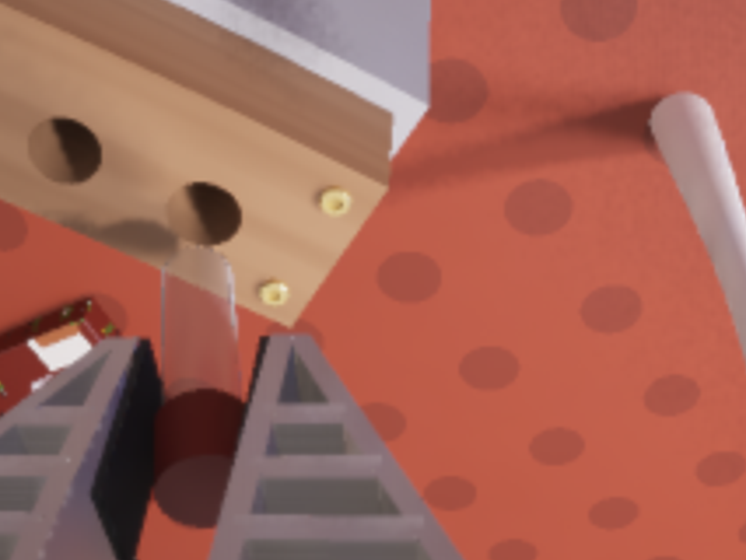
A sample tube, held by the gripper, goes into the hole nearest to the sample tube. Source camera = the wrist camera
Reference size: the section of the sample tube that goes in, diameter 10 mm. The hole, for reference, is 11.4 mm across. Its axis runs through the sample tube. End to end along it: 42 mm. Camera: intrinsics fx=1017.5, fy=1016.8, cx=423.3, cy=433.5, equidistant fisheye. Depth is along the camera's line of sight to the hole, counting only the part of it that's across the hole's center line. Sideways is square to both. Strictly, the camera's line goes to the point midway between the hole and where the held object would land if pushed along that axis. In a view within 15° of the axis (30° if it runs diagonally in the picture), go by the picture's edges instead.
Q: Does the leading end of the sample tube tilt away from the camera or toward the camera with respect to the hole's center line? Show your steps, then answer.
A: If it were straight, the sample tube would be seen about 39° from end-on
It's seen about 35° from end-on
Its tail end leans 39 - 35 = 4° toward the camera, so its leading end points away from the camera
Final answer: away

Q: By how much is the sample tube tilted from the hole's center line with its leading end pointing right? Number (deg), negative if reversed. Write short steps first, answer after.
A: Leading end at [196, 272]
30 mm back along its center line: [203, 419]
If it were straight, that would be at [153, 425]
The difference has a component of 45.9 px right
At about 8.34 px/mm, that's 45.9 / 8.34 = 5.5 mm
Its tail end leans asin(5.5 / 30) = 11° that way, so its leading end points left
Final answer: -11

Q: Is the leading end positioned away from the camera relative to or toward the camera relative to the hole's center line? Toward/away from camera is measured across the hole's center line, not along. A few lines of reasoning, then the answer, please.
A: Leading end at [196, 272], hole at [203, 214]
Gap along the axis ≈ 9.3 mm
Pushed straight in, it lands at [207, 234]
Its miss has a component of 17.6 px away from the camera
Scale that way ≈ 5.49 px/mm
Offset = 17.6 / 5.49 = 3.2 mm
Final answer: away

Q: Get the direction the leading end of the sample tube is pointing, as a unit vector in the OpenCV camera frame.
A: [-0.19, -0.70, 0.69]

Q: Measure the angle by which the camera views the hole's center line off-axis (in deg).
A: 36 deg

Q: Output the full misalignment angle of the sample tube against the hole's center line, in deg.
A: 12 deg
